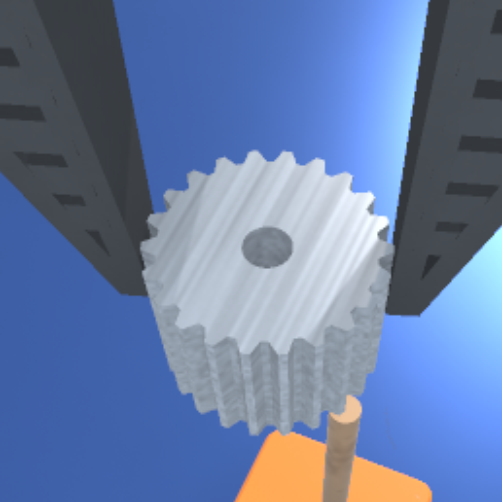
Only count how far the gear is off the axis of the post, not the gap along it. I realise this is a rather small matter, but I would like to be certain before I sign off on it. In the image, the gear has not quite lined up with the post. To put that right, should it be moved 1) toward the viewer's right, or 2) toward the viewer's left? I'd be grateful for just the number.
1
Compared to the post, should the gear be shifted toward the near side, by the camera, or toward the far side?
Toward the far side, 4 mm.
